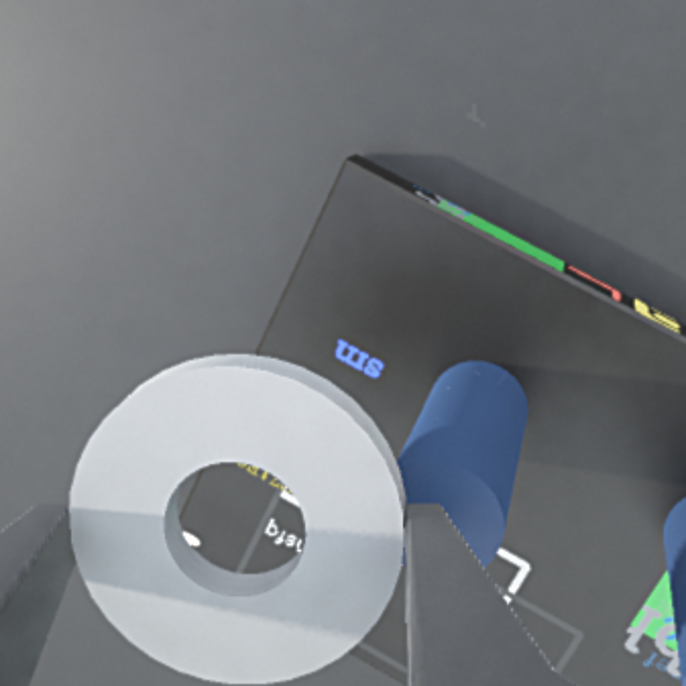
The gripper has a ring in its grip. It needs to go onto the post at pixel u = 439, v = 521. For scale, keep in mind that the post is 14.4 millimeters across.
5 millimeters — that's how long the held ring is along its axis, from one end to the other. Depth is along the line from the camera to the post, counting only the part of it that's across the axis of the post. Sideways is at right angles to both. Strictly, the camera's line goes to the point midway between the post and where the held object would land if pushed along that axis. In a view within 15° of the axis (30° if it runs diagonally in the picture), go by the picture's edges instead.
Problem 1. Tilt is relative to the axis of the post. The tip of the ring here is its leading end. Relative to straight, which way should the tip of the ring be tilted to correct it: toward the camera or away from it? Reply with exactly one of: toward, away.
toward
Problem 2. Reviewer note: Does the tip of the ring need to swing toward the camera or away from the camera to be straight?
The tip needs to swing 6° toward the camera.
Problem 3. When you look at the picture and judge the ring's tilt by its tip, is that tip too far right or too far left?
The tip is too far left.
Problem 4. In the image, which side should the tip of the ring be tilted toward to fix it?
Right
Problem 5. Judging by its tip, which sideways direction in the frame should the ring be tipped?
Right
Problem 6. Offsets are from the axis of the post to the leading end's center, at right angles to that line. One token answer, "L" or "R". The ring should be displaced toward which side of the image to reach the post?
R
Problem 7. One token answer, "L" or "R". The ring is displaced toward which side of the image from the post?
L
